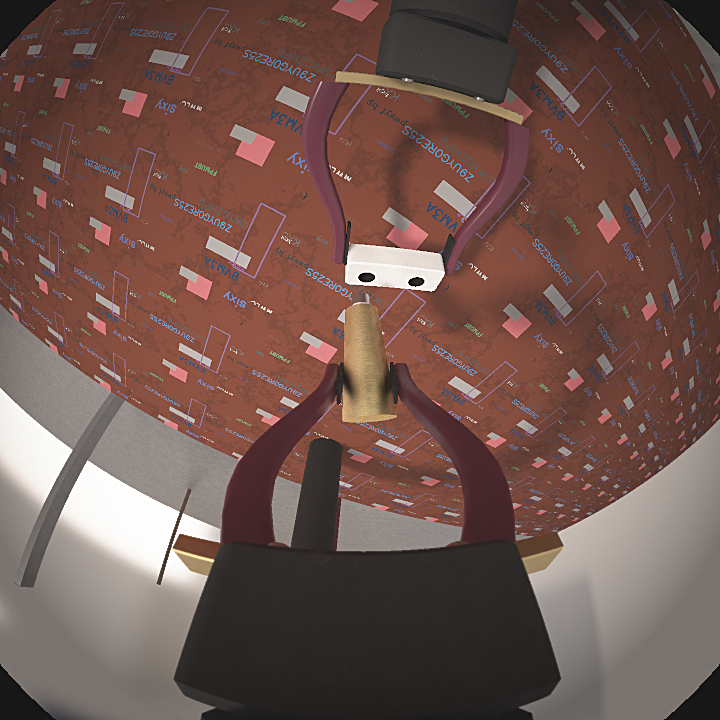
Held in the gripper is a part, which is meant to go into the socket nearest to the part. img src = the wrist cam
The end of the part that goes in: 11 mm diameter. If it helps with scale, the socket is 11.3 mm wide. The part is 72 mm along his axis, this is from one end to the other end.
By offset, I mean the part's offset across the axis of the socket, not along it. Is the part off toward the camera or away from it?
toward

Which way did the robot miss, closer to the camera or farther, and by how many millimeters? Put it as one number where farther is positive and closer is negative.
-7.6 mm

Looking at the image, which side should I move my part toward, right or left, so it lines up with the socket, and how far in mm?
Right, 4.1 mm

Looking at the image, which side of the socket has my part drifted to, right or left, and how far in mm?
Left, 4.1 mm

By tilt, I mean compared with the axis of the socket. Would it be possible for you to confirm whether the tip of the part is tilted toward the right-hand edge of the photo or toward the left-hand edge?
It is tilted toward the left-hand edge.

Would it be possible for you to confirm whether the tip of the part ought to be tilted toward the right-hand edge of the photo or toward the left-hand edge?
It ought to be tilted toward the right-hand edge.

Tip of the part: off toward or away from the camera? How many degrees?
Toward, 2°

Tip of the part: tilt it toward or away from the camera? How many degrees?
Away, 2°
